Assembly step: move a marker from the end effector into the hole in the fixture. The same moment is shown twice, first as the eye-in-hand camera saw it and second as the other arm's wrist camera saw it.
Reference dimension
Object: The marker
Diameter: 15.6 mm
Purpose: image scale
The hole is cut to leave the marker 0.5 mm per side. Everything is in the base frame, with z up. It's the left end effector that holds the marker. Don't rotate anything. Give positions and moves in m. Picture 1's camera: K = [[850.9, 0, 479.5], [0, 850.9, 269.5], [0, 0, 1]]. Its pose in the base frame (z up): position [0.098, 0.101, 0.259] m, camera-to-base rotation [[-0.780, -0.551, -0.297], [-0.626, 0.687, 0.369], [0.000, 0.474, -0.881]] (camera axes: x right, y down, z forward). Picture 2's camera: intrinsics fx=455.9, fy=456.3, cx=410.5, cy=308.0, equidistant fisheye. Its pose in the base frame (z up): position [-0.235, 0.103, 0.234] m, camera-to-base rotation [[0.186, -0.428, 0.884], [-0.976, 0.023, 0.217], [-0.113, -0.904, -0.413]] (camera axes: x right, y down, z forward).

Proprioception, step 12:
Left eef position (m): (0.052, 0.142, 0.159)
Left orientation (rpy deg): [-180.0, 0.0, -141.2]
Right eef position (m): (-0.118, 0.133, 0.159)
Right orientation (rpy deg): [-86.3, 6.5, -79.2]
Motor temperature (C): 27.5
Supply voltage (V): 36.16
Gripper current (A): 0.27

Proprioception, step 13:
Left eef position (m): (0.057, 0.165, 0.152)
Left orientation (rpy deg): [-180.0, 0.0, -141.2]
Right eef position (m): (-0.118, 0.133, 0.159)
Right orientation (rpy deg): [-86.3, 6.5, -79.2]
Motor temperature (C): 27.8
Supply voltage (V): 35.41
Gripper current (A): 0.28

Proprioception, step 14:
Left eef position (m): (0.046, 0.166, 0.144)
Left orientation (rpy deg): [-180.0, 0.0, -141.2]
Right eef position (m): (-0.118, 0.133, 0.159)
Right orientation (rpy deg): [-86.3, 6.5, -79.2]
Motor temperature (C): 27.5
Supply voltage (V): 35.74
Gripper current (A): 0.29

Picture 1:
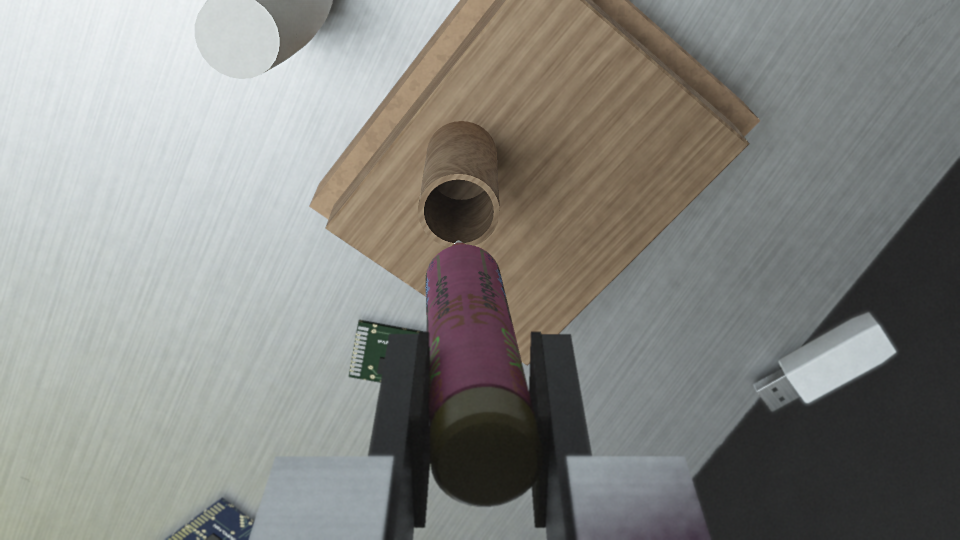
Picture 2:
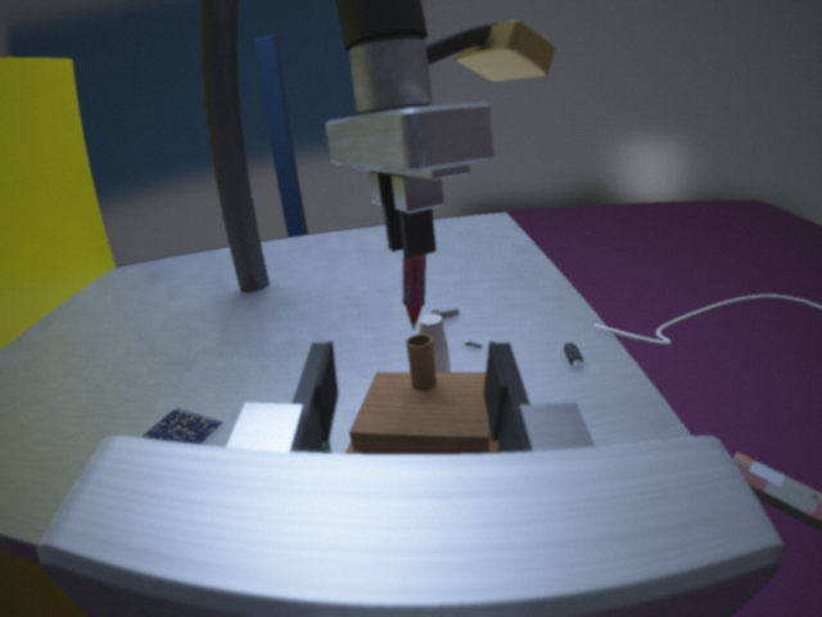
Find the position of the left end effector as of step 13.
(0.057, 0.165, 0.152)
